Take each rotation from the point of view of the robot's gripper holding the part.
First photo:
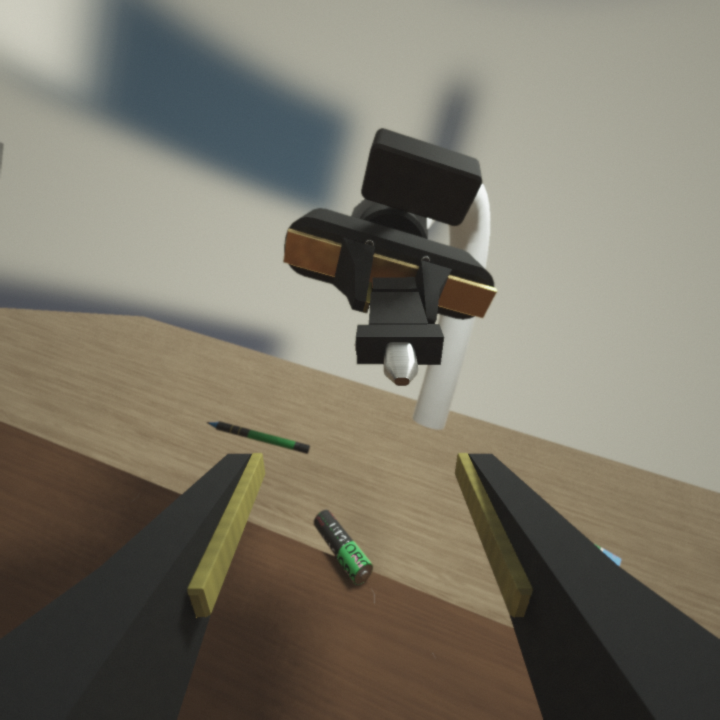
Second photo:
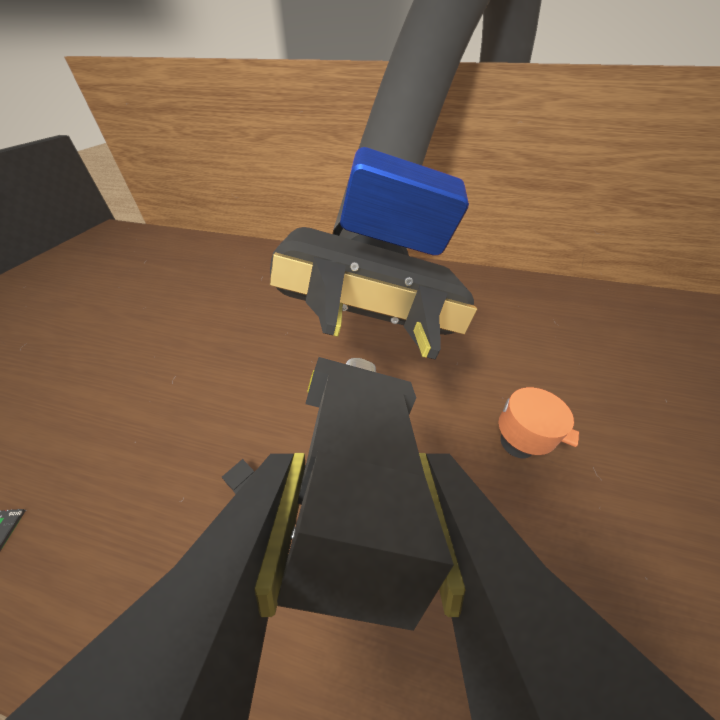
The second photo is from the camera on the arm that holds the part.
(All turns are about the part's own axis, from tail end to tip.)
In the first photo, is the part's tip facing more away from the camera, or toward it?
toward

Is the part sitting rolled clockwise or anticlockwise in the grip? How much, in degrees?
17 degrees clockwise
